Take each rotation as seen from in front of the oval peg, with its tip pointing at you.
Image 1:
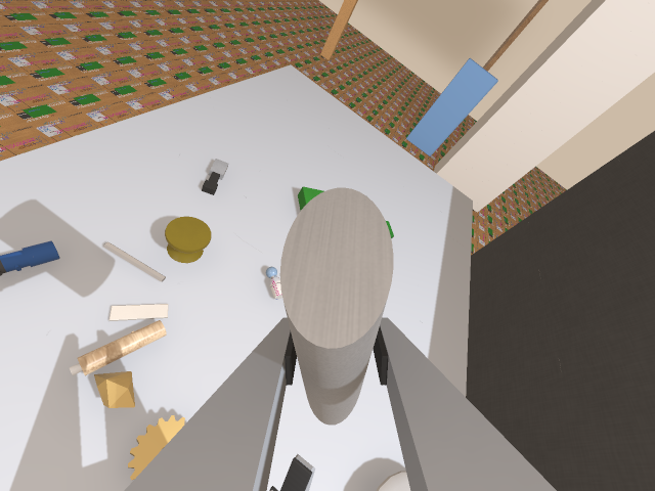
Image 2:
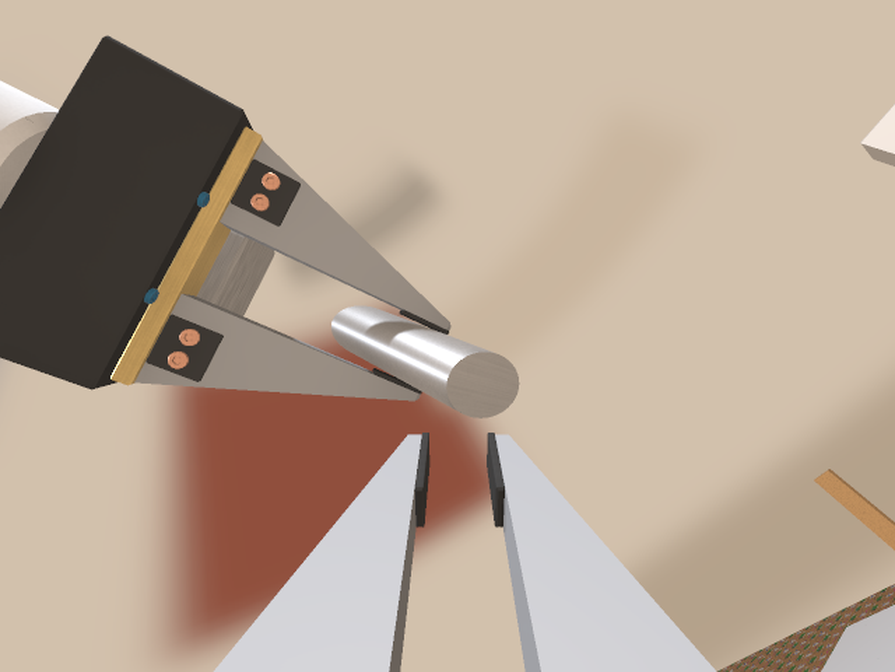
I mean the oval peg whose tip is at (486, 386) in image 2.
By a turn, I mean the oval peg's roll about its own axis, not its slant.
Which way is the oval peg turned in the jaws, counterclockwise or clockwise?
Counterclockwise
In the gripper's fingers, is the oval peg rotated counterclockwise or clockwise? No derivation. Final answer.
Counterclockwise
